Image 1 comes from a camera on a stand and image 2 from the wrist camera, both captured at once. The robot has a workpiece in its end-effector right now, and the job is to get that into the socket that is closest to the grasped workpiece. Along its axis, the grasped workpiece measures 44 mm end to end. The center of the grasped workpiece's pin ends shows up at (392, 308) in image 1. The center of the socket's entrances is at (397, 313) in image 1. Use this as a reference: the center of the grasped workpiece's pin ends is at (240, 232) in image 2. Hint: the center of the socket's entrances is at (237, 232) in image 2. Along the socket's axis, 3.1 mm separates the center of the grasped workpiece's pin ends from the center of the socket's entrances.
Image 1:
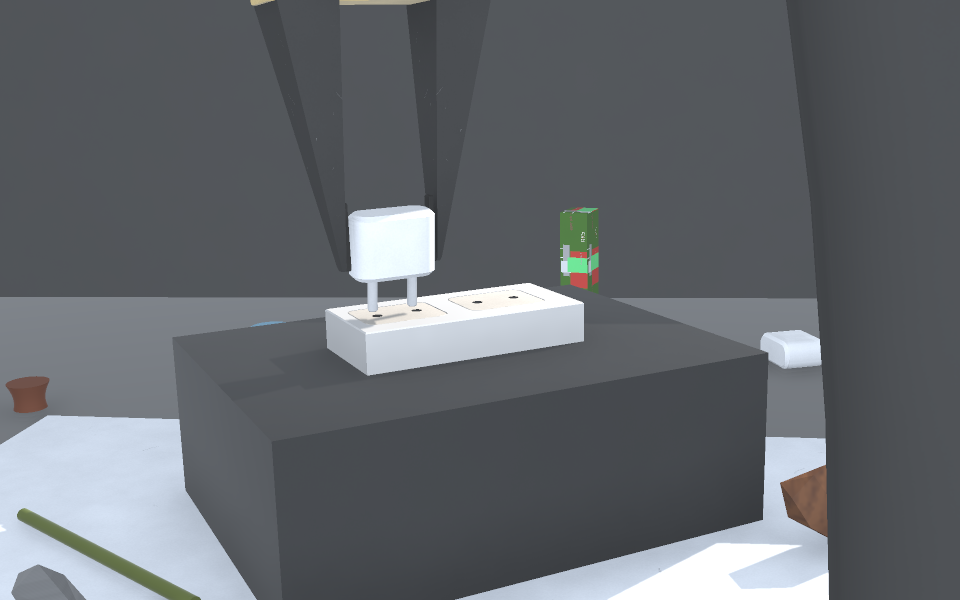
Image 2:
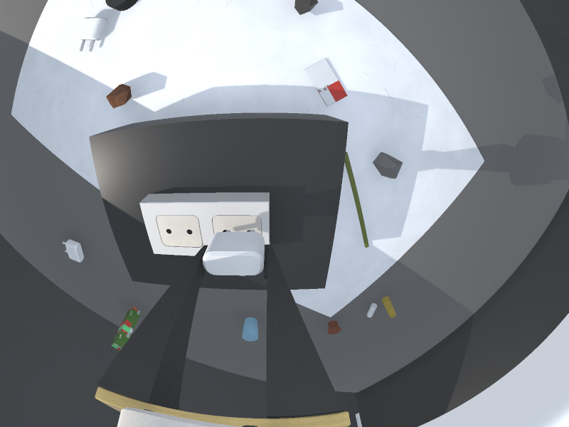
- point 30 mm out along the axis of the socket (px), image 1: (394, 247)
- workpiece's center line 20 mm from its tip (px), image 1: (392, 264)
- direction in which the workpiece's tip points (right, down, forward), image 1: [-0.01, 0.96, 0.29]
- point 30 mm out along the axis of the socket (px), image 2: (232, 256)
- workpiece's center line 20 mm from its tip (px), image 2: (237, 245)
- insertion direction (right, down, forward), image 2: [-0.05, -0.47, 0.88]
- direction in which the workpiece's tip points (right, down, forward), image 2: [-0.05, -0.40, 0.92]
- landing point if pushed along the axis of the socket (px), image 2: (241, 229)
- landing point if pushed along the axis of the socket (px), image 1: (392, 315)
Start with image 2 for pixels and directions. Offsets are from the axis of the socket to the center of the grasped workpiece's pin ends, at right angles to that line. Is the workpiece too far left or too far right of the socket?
right
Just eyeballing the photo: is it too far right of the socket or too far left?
It's too far right.
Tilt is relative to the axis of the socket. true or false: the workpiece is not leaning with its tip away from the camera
false
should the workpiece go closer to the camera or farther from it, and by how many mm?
farther from the camera, 3.2 mm
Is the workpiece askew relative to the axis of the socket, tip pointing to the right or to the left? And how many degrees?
1.2 degrees right
